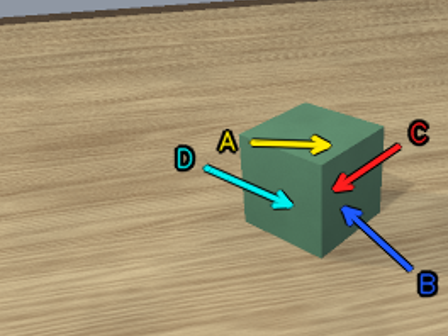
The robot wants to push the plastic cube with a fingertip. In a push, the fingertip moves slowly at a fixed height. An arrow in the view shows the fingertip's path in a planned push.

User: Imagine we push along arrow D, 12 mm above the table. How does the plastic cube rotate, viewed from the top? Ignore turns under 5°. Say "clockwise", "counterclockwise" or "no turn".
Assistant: counterclockwise
